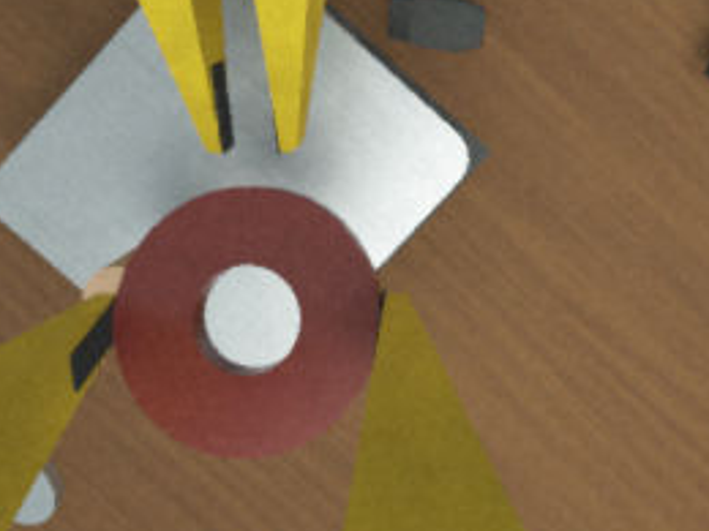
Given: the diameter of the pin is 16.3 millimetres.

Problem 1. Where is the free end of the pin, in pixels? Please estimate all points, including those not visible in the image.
[116, 300]
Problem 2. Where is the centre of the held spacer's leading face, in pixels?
[255, 314]
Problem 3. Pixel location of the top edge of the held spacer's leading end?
[259, 186]
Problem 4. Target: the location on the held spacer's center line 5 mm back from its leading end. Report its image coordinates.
[249, 317]
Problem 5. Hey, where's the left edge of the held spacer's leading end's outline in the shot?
[129, 313]
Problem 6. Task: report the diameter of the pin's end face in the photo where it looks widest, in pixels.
69
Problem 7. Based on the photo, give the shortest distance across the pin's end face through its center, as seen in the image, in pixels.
65
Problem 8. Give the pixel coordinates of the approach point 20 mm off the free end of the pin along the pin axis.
[77, 330]
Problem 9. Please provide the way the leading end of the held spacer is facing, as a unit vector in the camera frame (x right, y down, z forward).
[0.02, 0.10, 0.99]
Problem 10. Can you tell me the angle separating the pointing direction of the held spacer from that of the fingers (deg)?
22
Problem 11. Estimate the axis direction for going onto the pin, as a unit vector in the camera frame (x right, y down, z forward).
[0.01, -0.09, 1.00]
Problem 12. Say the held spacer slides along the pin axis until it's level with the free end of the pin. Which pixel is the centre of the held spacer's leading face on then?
[275, 285]
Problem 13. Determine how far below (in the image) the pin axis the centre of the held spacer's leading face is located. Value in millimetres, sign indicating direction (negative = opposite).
-3.6
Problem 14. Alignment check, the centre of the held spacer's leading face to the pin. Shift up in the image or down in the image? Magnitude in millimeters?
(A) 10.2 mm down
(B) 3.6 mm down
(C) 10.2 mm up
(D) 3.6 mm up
B
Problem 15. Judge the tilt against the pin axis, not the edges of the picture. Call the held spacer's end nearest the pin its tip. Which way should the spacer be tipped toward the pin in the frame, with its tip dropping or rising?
rising
